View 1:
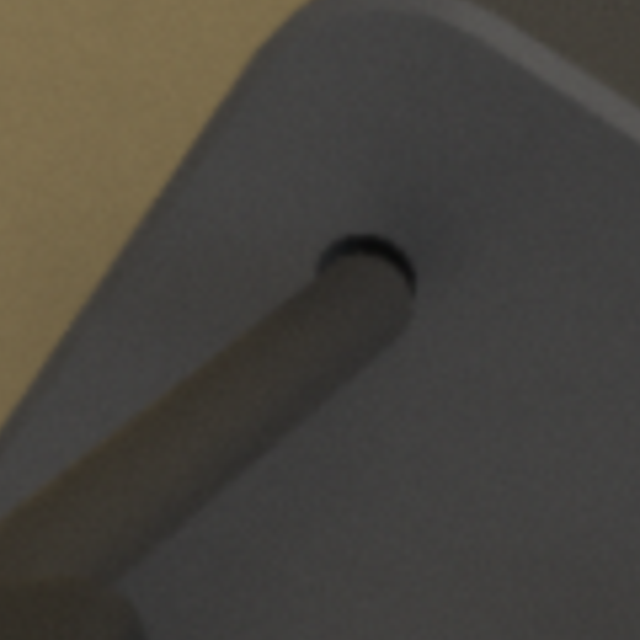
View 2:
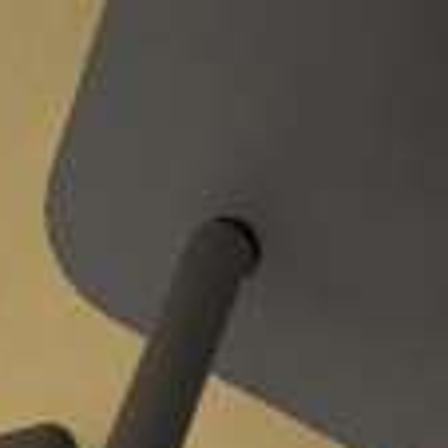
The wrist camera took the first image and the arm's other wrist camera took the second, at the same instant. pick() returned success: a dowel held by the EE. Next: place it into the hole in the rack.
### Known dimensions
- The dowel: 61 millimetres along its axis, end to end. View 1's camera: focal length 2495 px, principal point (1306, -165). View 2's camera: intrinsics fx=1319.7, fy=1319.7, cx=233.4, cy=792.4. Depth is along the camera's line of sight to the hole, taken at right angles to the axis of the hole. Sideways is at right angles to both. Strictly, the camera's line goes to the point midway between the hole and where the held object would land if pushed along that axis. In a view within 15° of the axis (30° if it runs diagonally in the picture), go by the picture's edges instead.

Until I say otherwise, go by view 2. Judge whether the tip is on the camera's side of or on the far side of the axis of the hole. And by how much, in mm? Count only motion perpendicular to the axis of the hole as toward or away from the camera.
Camera's side, 0.7 mm
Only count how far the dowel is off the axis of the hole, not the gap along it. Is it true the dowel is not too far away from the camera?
Yes
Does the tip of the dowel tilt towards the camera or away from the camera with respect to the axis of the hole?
Towards
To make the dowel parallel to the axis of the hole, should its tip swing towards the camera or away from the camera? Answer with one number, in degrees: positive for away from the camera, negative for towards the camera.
7
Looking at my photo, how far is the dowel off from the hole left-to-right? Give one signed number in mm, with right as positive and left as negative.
-0.7 mm
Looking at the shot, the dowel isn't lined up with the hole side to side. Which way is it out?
Left
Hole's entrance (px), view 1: (365, 281)
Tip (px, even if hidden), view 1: (373, 295)
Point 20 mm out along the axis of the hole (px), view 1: (197, 480)
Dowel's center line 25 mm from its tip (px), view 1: (44, 563)
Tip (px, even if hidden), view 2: (220, 246)
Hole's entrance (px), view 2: (229, 250)
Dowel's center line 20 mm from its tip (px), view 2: (154, 419)
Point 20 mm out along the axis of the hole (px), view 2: (154, 375)
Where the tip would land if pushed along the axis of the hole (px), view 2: (226, 236)
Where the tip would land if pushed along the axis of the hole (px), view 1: (386, 279)
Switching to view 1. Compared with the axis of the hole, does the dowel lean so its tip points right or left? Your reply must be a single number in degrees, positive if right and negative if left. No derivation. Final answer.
9
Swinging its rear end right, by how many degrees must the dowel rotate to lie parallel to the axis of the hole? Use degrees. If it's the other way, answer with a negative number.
9
